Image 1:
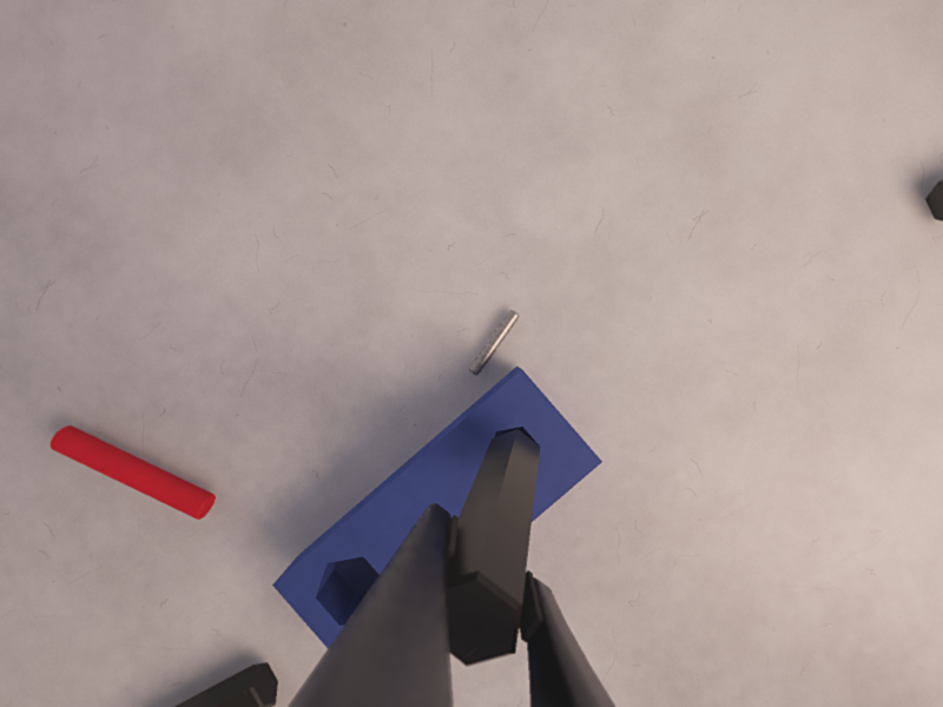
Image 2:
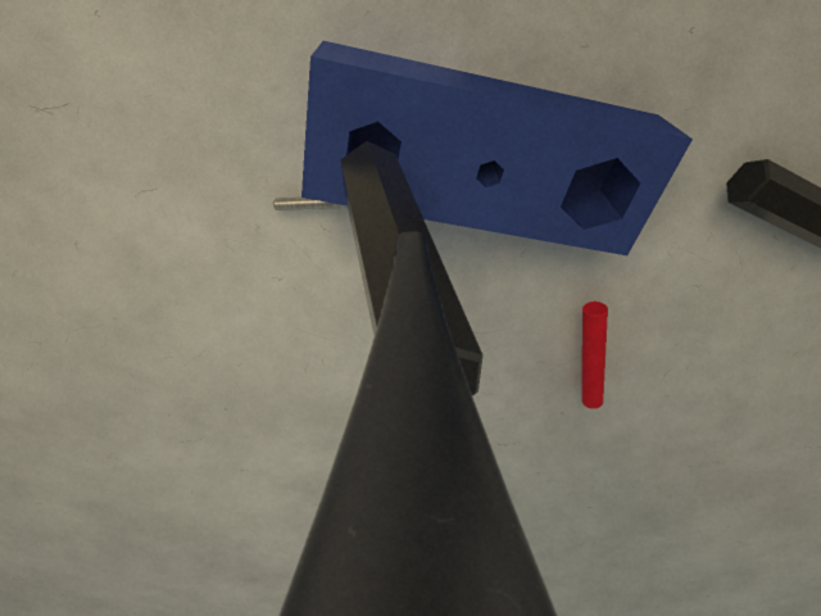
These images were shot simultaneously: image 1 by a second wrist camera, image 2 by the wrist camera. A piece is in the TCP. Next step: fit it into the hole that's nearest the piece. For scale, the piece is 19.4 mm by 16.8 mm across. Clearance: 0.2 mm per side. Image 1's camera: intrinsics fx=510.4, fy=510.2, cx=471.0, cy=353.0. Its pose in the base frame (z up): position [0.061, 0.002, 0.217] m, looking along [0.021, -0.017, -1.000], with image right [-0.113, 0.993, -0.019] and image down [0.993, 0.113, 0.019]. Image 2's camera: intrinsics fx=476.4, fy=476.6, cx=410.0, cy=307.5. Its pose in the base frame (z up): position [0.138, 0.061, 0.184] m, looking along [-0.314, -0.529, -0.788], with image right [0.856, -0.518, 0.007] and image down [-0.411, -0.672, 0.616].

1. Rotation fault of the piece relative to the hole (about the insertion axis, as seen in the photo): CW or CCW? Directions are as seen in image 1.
CCW
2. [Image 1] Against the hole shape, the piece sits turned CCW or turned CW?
CCW
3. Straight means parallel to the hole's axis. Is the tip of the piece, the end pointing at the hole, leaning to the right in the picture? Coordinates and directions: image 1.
Yes
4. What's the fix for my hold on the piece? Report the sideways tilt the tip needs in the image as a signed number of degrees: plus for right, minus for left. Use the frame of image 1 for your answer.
-9°
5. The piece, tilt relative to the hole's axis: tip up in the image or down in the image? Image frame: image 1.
Up
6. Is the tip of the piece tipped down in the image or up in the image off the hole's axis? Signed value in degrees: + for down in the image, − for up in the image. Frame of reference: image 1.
-7
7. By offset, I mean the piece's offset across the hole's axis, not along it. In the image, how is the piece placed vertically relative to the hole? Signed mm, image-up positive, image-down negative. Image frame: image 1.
+1 mm
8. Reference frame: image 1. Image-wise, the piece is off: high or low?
High
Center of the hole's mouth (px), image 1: (513, 451)
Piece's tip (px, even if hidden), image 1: (514, 455)
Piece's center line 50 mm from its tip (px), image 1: (497, 522)
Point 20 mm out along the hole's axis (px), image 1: (517, 464)
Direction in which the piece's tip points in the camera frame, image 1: [0.17, -0.14, 0.98]
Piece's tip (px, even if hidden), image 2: (368, 170)
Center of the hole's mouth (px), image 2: (373, 151)
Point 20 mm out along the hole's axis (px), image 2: (369, 175)
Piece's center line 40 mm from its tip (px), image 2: (389, 237)
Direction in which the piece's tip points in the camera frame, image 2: [-0.20, -0.64, 0.75]
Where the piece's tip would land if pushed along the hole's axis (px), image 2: (371, 155)
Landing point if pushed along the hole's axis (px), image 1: (512, 447)
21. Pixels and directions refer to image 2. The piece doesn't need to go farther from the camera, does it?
No, it doesn't.
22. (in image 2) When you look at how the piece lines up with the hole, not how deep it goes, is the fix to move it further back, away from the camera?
No
